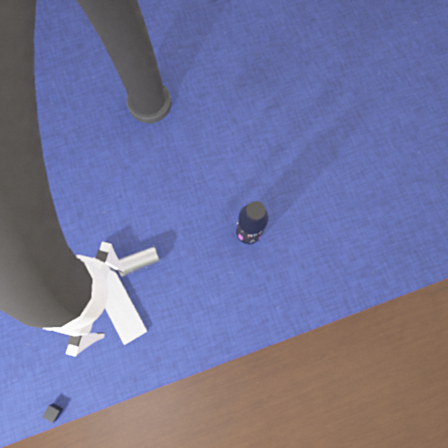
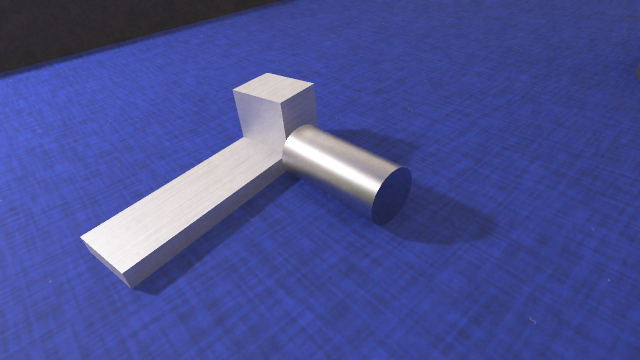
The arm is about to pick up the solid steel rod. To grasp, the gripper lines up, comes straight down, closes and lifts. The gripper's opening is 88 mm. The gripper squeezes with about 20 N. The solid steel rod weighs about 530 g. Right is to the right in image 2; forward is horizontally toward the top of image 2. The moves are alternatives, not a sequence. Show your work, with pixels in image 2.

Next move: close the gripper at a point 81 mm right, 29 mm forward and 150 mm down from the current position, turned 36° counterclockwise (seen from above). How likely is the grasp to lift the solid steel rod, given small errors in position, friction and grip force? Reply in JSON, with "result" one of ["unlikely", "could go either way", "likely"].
Open fingertips: [293, 210] and [393, 144]
Their height above the table: 13 mm
Way in: clear.
The fingers overlap it by 22 mm from their tips.
Width at the pads: 34 mm
Once gripped, the pads press on it head-on.
Weight: about 530 g
Center of mass: [343, 170], 1 mm horizontally from the middle of where it's gripped
The pads can hold that.
Answer: {"result": "likely"}

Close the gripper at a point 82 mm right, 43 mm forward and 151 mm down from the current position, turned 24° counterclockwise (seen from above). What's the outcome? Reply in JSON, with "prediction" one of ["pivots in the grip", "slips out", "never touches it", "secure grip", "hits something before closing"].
Open fingertips: [287, 188] and [400, 140]
Their height above the table: 11 mm
Way in: clear.
The fingers overlap it by 23 mm from their tips.
Width at the pads: 34 mm
Once gripped, the pads press on it about 5° from head-on.
Weight: about 530 g
Center of mass: [343, 170], 12 mm horizontally from the middle of where it's gripped
The pads can hold that.
Answer: {"prediction": "secure grip"}
